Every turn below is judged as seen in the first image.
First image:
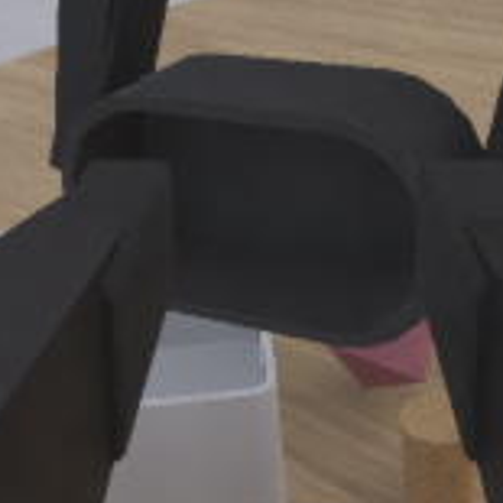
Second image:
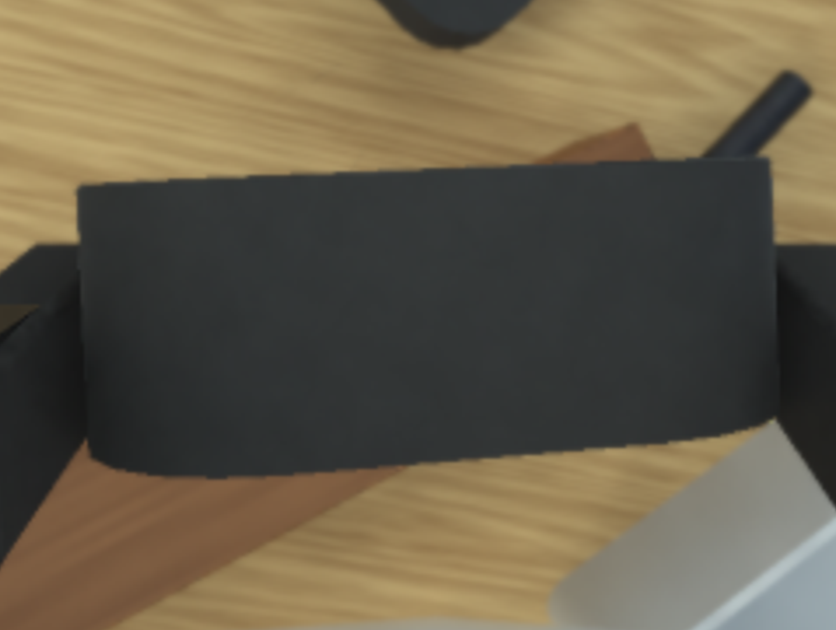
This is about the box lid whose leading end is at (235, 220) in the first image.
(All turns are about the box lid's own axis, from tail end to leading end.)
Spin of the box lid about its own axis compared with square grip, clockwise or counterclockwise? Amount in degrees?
10 degrees counterclockwise
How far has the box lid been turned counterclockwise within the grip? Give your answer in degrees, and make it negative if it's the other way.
10
